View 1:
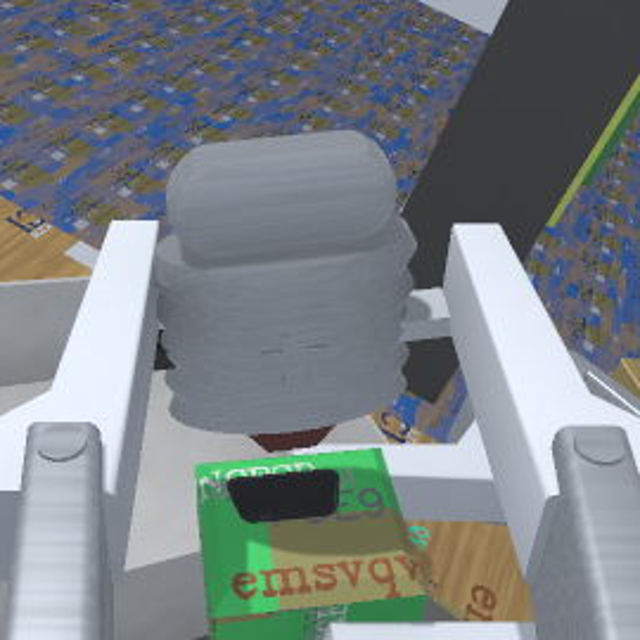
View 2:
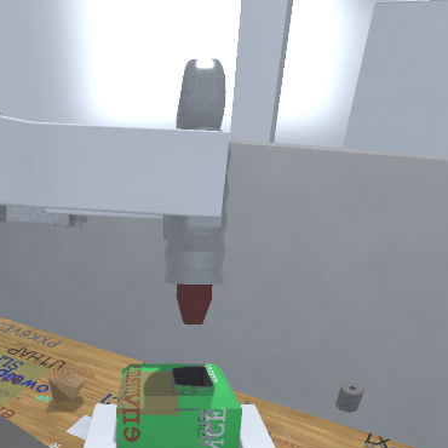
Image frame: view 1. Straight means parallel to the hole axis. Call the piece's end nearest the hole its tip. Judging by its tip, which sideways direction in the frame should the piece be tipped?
Left
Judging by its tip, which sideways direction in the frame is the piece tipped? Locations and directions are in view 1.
Right
